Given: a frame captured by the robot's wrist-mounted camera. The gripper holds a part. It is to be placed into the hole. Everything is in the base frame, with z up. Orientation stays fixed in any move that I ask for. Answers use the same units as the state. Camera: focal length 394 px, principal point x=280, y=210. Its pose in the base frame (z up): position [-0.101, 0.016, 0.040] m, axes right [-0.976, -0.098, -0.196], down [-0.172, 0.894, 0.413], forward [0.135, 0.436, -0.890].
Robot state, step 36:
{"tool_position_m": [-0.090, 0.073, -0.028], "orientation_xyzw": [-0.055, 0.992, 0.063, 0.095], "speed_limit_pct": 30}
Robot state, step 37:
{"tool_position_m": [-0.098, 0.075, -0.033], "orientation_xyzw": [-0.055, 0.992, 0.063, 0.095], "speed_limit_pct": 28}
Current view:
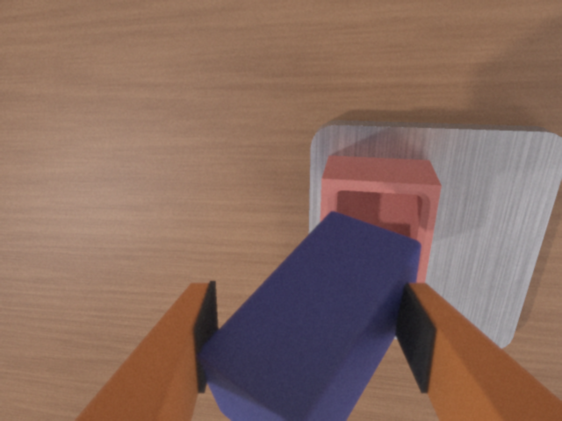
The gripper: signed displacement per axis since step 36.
[-0.008, 0.002, -0.005]

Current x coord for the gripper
-0.098 m

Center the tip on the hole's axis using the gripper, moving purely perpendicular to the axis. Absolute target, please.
[-0.100, 0.079, -0.033]

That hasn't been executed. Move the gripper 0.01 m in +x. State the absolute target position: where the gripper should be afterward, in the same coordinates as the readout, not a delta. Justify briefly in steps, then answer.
Now at [-0.098, 0.075, -0.033]
Move by [0.010, 0.000, 0.000]
x: -0.098 + 0.010 = -0.088
y: 0.075 + 0.000 = 0.075
z: -0.033 + 0.000 = -0.033
So: [-0.088, 0.075, -0.033]
